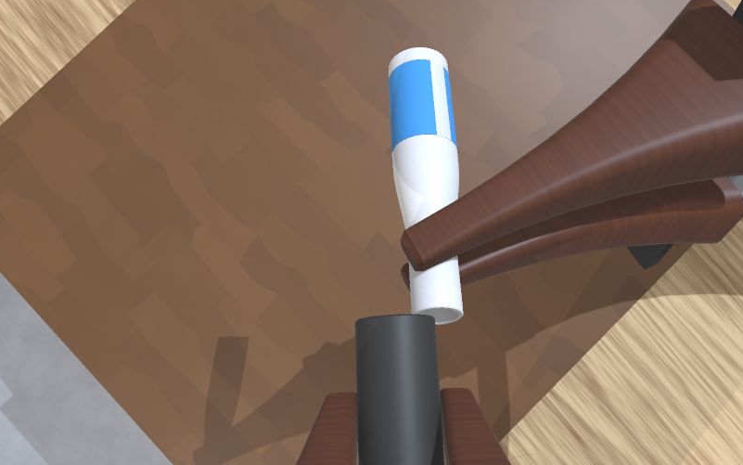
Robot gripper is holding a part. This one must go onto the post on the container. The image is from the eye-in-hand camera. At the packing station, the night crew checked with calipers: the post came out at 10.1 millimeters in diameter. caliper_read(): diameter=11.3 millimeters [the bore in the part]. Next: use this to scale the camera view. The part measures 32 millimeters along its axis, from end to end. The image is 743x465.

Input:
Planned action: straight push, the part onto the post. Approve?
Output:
No. Tilt the part's tail end 13° toward the camera, pivoting on its leading end. Move the part 8 mm right and 9 mm away from the camera. Then slide it straight on.
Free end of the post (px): [437, 316]
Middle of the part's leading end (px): [394, 319]
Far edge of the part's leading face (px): [396, 323]
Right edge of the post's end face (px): [463, 315]
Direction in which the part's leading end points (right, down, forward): [-0.04, -0.95, 0.32]
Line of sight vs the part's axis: 83°
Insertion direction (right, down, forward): [-0.03, -0.85, 0.53]
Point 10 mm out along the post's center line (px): [441, 367]
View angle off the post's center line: 70°
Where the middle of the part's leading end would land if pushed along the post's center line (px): [394, 301]
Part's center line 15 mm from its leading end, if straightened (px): [398, 405]
